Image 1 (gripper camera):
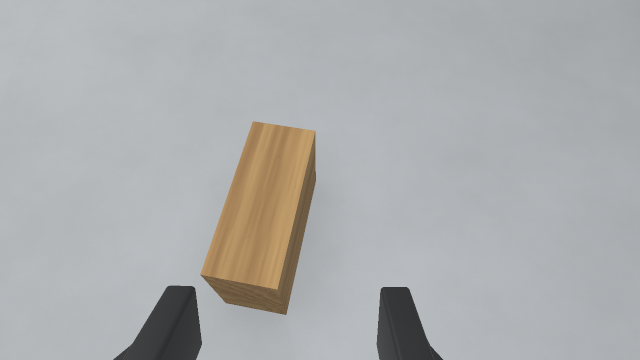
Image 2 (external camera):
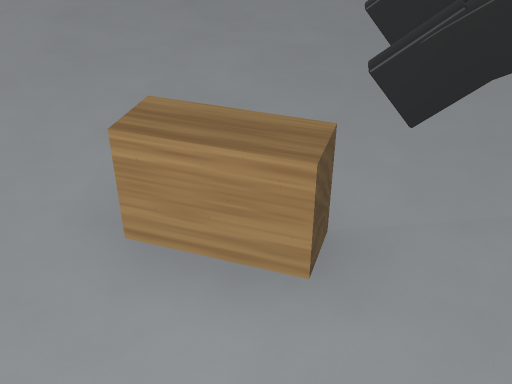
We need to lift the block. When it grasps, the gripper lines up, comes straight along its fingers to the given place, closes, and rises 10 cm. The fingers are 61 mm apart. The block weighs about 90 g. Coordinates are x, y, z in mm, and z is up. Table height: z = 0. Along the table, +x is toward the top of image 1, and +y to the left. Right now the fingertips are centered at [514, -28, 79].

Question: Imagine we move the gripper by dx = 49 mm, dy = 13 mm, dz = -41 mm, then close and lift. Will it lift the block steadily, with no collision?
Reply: Yes

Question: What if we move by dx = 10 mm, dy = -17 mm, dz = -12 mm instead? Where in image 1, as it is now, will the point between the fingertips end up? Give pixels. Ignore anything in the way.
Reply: [336, 294]

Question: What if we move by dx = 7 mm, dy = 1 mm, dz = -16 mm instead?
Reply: [289, 305]

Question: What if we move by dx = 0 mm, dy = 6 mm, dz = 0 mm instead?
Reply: [271, 316]

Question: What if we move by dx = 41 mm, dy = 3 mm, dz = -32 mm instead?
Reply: [290, 237]

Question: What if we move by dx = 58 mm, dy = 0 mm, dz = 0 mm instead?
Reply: [294, 170]

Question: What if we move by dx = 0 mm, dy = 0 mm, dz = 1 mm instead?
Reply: [288, 316]
